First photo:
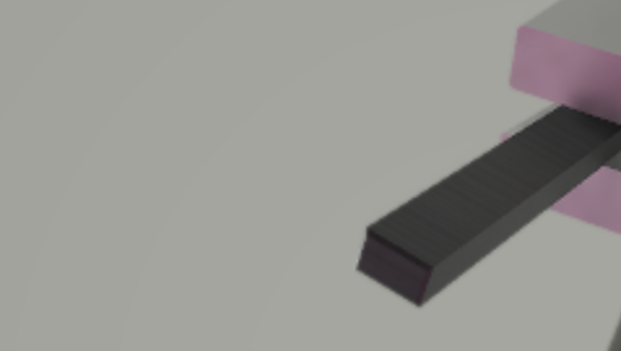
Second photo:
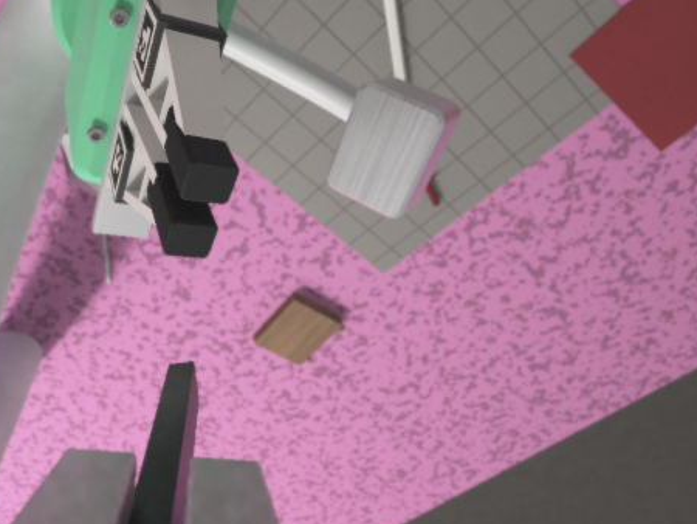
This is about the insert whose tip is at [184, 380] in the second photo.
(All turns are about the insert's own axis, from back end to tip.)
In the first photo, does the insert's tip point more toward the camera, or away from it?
toward
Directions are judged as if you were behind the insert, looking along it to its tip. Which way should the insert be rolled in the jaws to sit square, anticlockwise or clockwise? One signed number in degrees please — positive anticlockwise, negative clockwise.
-11.3
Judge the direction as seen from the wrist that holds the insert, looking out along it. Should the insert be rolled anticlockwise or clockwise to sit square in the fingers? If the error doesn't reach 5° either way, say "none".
clockwise
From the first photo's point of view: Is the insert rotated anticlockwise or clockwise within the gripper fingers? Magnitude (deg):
clockwise, 11.3°
